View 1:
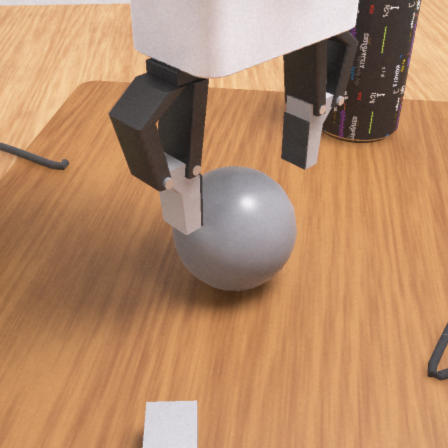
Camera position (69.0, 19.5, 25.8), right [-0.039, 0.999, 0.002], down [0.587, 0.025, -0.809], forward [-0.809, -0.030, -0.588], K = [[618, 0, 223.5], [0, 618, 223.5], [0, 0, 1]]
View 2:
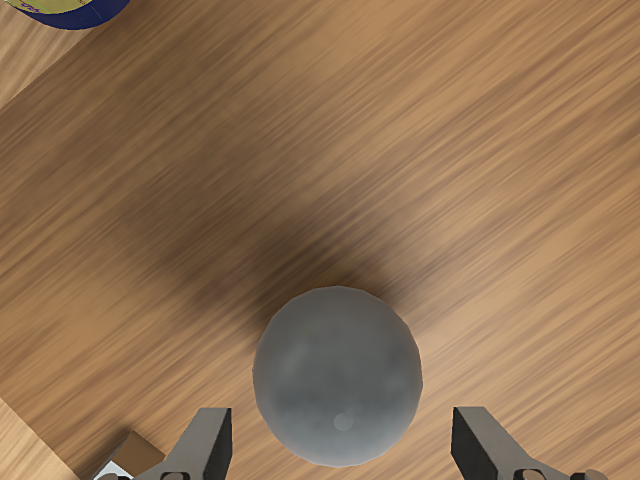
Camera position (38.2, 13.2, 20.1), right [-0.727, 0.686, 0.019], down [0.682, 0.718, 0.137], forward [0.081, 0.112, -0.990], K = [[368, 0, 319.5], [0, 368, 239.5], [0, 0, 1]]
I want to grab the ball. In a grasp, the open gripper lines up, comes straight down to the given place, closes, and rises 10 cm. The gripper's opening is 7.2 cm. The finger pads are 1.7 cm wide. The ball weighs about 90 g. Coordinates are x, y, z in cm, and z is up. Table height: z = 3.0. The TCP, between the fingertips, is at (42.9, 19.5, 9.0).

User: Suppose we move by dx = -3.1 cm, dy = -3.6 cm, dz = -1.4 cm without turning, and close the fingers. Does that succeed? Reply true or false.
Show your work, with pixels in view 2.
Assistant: Open fingertips: (230, 279) and (437, 280)
Their height above the table: 4.7 cm
Way in: clear.
Between the pads: nothing. They close 0.2 cm to the side of it.
Answer: false

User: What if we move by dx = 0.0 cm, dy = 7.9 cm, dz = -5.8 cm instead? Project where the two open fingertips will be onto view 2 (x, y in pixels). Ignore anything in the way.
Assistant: (368, 459) and (509, 458)

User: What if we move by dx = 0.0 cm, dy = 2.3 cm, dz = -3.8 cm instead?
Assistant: (289, 409) and (453, 408)

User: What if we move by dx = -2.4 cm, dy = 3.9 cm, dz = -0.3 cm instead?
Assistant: (366, 456) and (575, 454)

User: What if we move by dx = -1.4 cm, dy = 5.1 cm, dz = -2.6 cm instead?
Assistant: (359, 450) and (534, 449)

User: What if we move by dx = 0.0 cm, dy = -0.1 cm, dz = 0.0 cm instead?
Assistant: (230, 428) and (449, 426)

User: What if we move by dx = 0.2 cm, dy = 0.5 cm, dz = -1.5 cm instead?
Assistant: (246, 417) and (440, 416)
